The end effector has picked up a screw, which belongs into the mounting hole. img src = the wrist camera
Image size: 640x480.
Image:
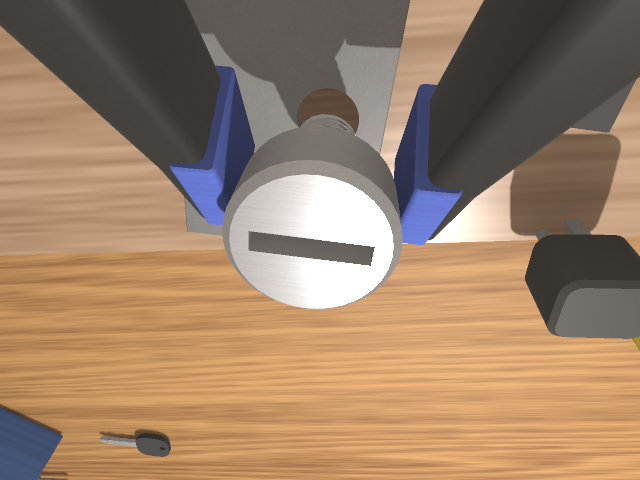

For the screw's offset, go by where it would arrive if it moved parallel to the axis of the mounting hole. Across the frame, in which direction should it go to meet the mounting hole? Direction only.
left
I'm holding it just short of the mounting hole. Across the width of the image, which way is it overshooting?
To the right.
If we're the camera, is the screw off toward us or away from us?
away from us
